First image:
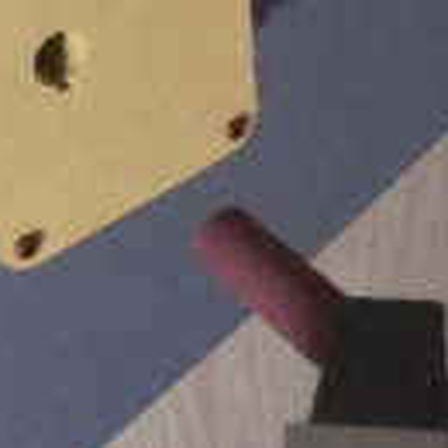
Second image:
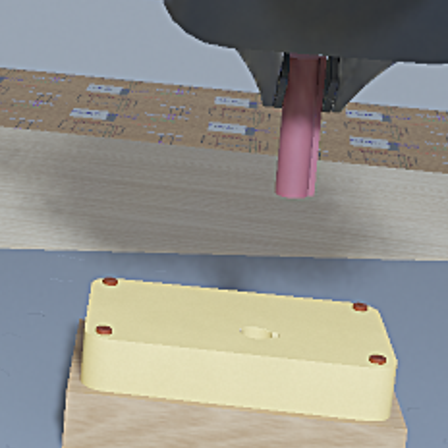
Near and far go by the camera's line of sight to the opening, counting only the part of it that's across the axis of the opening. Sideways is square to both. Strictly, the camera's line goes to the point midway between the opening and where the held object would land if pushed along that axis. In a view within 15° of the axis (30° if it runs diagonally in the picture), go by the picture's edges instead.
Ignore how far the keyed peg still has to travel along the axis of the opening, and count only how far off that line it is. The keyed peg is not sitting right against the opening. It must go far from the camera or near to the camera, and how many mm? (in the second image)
Far from the camera, by 1.9 mm.
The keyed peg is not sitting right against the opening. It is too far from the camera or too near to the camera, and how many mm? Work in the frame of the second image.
Too near to the camera, by 1.9 mm.
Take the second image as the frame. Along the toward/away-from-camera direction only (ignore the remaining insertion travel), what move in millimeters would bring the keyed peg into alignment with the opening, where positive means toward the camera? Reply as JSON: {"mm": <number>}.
{"mm": -1.9}
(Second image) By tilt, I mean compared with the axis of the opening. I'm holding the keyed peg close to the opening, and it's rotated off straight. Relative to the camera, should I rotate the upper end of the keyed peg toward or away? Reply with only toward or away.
away
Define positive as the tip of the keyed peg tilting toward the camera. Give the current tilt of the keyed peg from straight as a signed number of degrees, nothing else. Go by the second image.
-3
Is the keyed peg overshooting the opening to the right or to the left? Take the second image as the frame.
right
